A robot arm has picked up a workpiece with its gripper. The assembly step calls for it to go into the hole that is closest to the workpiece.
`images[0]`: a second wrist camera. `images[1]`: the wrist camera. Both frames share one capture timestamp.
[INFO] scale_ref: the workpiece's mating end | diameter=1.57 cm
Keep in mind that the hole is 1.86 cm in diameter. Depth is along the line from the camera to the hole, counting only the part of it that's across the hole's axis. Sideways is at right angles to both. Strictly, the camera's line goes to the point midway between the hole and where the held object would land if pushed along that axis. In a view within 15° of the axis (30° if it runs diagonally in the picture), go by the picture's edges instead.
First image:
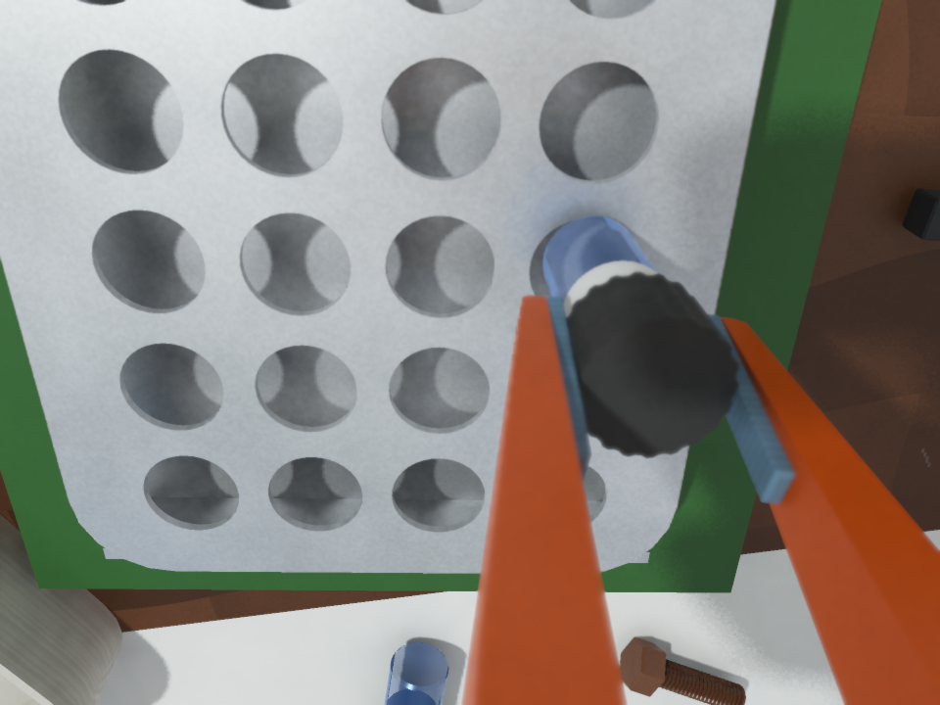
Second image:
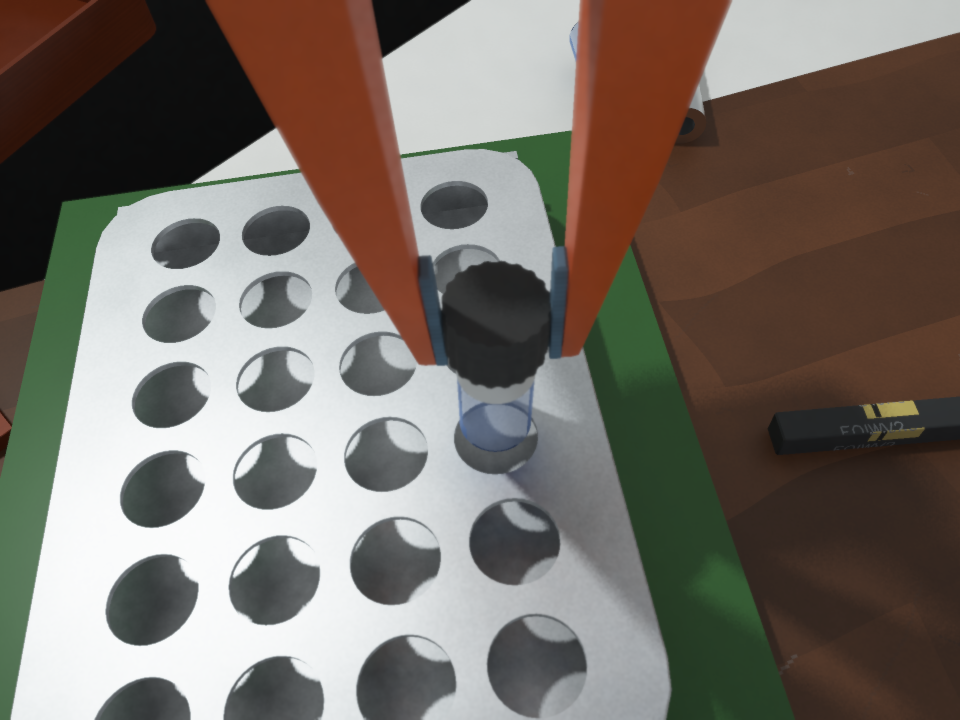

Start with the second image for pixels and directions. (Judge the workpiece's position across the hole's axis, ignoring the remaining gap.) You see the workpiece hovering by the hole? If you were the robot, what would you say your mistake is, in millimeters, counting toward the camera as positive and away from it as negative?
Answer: -2.7 mm
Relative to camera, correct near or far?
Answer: Near
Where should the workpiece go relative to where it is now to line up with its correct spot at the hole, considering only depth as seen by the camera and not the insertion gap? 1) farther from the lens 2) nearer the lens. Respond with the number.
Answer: 2
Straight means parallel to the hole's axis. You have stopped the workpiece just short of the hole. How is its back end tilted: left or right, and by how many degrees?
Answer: Right, 3°
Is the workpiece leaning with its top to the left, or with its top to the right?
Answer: Top to the right
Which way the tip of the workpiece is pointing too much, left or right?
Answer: It points too much to the left.
